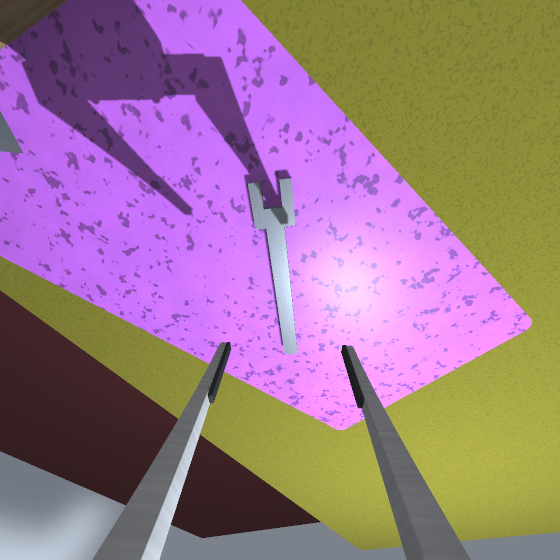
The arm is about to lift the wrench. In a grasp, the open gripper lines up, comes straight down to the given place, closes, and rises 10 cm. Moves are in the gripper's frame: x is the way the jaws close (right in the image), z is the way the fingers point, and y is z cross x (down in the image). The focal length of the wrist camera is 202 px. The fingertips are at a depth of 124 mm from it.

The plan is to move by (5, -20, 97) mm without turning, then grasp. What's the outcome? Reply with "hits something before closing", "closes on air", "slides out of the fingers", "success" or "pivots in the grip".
success

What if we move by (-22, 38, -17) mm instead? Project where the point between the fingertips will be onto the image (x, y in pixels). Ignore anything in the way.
(249, 411)

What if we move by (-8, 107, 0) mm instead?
(275, 437)

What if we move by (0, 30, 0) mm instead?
(285, 378)

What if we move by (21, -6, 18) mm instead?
(316, 320)
